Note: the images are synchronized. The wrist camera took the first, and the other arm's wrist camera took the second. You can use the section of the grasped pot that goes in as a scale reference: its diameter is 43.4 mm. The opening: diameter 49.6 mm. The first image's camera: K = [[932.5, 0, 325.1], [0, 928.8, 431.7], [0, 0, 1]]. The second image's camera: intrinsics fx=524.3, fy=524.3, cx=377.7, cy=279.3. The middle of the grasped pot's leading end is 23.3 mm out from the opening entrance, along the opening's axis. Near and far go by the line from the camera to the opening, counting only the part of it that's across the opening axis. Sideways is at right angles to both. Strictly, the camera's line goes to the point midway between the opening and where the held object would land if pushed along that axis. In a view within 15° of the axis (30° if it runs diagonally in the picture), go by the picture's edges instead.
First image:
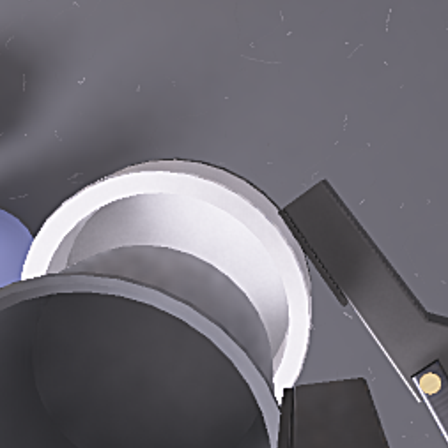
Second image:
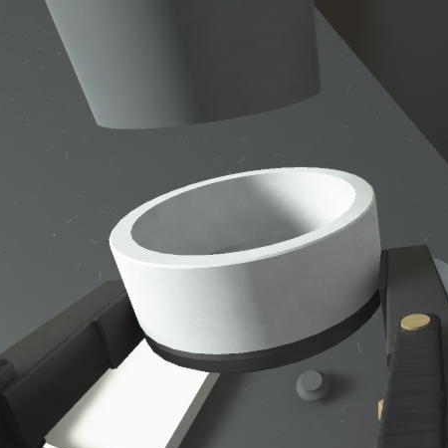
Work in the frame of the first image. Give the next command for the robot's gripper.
It's lined up and straight, so push it straight in.
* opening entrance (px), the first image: [165, 319]
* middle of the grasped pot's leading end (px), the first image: [150, 367]
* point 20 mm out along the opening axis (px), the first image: [148, 346]
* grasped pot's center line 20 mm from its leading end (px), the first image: [130, 404]
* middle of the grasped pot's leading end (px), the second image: [213, 102]
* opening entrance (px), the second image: [246, 206]
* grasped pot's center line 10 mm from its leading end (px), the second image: [200, 47]
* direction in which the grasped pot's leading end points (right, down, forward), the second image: [0.10, 0.87, 0.48]
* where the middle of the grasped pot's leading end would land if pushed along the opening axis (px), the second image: [239, 211]
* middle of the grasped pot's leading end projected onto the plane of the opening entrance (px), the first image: [170, 332]
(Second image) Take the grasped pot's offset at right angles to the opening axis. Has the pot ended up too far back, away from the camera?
No
